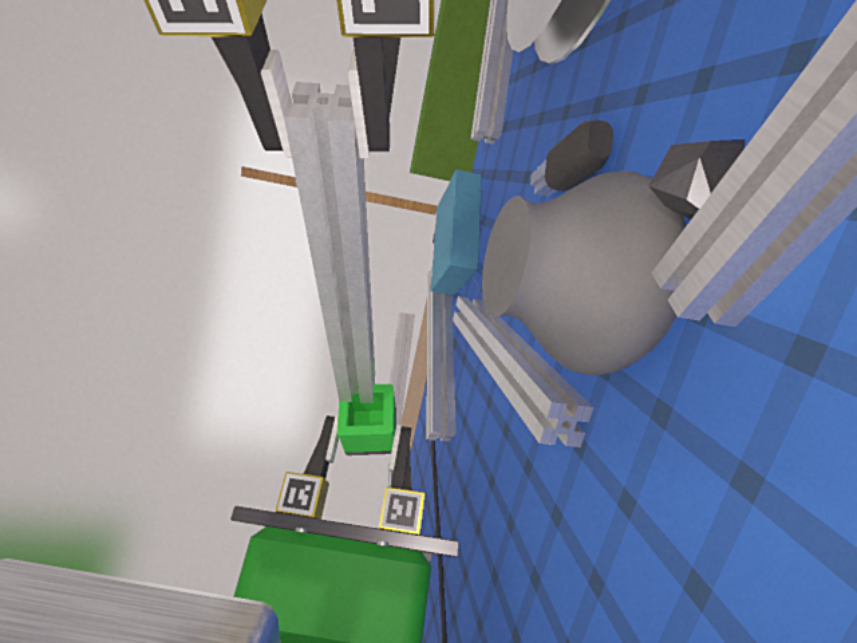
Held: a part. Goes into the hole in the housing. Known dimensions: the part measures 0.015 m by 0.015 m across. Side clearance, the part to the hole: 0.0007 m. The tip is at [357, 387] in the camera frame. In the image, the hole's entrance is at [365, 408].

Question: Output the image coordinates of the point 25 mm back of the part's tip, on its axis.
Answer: [354, 358]
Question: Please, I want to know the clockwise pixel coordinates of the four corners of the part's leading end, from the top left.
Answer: [343, 372], [375, 373], [372, 402], [339, 401]
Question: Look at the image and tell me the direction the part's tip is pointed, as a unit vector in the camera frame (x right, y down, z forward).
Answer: [-0.06, 0.59, 0.80]
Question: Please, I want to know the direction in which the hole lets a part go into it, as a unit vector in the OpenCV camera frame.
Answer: [0.00, 0.59, 0.81]
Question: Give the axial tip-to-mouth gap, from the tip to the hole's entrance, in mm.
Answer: 8.1 mm
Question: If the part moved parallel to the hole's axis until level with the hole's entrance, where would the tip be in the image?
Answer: [359, 395]
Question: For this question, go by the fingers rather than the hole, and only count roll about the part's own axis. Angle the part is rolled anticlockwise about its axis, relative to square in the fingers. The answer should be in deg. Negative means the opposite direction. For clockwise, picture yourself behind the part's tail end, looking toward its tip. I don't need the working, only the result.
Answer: 0
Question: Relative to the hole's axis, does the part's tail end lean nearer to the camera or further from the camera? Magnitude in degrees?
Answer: nearer, 1 degree
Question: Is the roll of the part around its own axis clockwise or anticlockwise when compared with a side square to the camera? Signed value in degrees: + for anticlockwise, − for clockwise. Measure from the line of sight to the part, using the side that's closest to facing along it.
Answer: -12
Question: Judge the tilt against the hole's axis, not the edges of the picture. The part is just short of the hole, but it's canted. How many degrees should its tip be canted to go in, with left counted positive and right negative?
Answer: -4°
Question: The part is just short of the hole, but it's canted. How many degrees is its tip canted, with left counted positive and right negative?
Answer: +4°
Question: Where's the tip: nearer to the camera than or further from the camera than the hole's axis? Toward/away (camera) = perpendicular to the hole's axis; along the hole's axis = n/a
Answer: further
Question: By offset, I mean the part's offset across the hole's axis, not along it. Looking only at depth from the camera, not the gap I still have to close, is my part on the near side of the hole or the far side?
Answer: It's on the far side.
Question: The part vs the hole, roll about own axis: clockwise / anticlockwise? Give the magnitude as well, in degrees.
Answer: clockwise, 3 degrees
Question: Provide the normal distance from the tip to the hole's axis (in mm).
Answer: 7.2 mm
